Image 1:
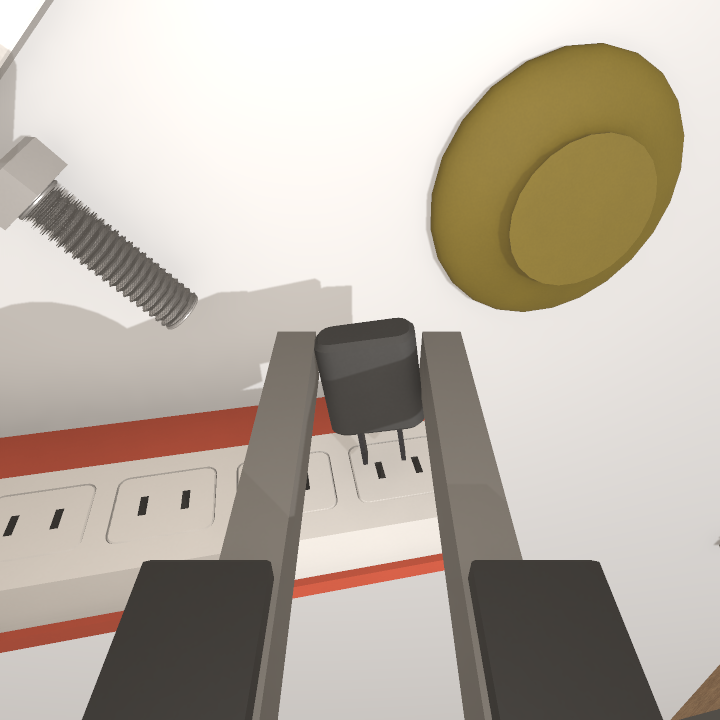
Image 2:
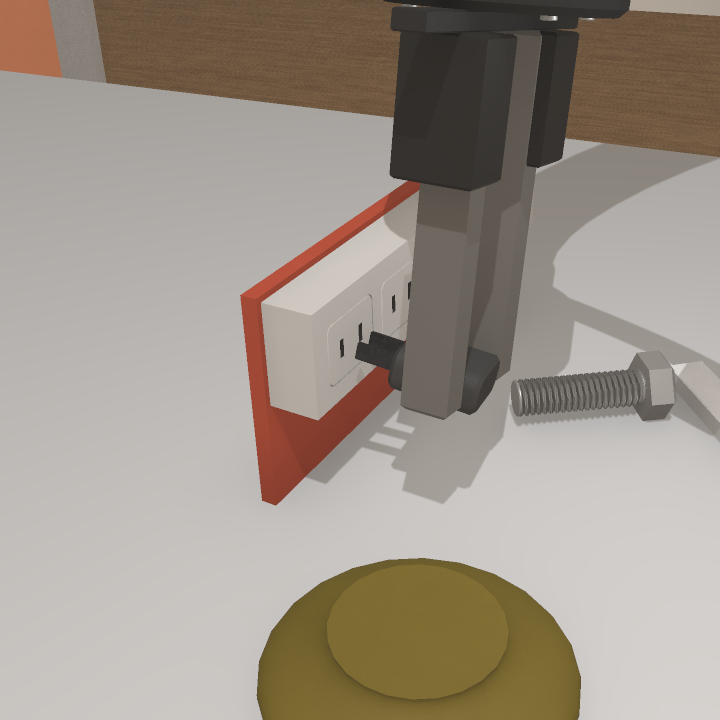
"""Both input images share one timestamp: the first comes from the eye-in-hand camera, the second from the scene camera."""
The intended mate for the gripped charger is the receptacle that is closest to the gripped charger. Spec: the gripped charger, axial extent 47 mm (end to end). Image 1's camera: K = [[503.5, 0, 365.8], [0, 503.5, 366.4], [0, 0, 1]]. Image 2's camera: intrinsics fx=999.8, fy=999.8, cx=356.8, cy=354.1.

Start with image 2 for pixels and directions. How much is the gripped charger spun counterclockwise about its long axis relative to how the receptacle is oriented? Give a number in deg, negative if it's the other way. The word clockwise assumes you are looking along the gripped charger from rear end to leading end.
-11
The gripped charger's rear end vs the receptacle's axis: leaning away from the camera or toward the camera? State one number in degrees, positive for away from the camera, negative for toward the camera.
11
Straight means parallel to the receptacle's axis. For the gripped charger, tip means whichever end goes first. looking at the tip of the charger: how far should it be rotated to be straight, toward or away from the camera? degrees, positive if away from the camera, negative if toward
+11°
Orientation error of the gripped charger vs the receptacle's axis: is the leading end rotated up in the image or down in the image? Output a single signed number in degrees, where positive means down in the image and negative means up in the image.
-4
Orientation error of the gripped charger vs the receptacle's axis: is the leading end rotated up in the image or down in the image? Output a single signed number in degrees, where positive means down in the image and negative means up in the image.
-4
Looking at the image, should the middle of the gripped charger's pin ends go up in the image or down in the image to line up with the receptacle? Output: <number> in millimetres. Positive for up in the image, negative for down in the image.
0.3
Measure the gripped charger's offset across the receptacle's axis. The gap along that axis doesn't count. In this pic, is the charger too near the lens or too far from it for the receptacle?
Too far
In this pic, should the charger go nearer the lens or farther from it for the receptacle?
Nearer
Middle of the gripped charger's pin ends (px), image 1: (384, 457)
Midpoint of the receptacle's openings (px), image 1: (398, 467)
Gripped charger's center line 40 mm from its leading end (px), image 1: (366, 353)
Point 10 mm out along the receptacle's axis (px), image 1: (399, 446)
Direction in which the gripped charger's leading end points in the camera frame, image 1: [0.15, 0.86, 0.49]
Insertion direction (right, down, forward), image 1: [0.00, 0.79, 0.61]
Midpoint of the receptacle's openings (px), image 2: (351, 340)
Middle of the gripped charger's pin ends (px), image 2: (363, 344)
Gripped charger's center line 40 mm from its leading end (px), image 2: (467, 379)
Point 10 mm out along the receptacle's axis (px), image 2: (375, 346)
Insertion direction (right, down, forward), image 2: [-0.86, -0.23, 0.46]
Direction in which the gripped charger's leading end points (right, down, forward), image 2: [-0.91, -0.31, 0.28]
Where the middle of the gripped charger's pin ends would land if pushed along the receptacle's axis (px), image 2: (357, 342)
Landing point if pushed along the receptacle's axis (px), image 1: (384, 462)
